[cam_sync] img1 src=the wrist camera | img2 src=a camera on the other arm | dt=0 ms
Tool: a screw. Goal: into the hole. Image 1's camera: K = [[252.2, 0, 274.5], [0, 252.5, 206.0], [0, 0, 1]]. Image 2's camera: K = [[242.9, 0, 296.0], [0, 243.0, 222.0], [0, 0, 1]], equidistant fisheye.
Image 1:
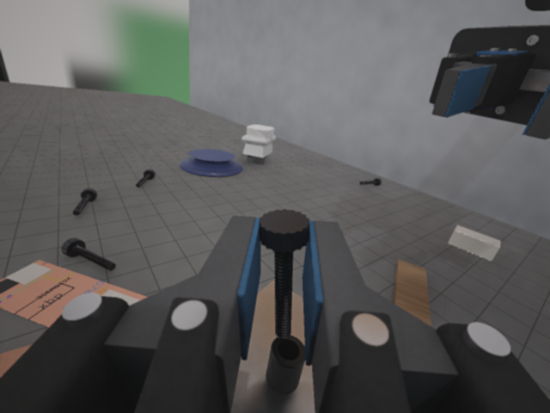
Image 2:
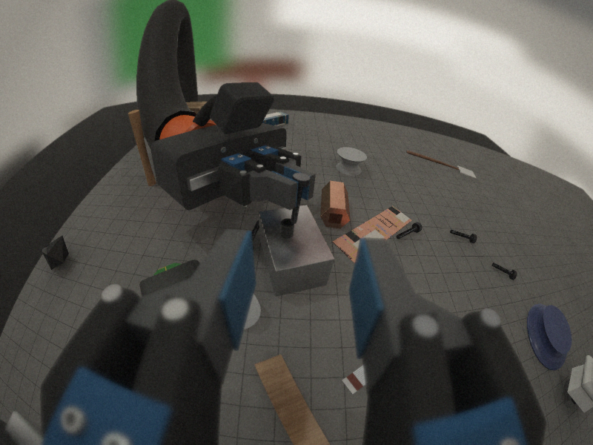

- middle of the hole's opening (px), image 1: (288, 349)
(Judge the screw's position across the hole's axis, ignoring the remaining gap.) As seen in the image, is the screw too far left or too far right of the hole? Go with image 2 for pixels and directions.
Too far right
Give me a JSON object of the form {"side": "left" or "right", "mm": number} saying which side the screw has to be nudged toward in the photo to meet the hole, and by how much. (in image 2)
{"side": "left", "mm": 4.4}
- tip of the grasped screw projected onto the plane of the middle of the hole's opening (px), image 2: (293, 223)
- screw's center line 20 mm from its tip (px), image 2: (297, 200)
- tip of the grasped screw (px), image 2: (293, 222)
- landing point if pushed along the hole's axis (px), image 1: (282, 336)
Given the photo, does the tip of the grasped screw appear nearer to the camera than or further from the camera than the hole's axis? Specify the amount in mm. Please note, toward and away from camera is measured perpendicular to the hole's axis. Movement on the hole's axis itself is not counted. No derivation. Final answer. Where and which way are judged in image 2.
0.9 mm nearer
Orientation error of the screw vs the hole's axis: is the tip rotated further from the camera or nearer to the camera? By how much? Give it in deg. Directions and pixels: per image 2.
7° nearer
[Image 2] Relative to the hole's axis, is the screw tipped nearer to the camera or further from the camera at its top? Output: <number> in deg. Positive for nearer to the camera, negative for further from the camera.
-7
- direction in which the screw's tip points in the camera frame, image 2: [-0.15, 0.79, 0.59]
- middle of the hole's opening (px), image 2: (287, 222)
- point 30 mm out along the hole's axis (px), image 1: (307, 267)
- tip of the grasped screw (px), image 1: (283, 332)
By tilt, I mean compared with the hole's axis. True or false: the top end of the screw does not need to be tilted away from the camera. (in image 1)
False
